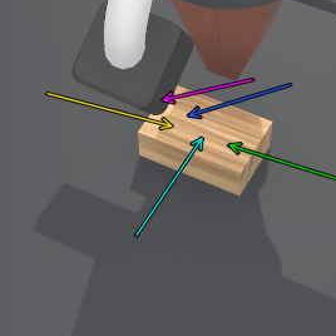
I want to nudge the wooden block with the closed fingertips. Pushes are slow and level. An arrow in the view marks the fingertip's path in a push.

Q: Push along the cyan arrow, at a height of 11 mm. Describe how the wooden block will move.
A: It slides along with almost no turn.
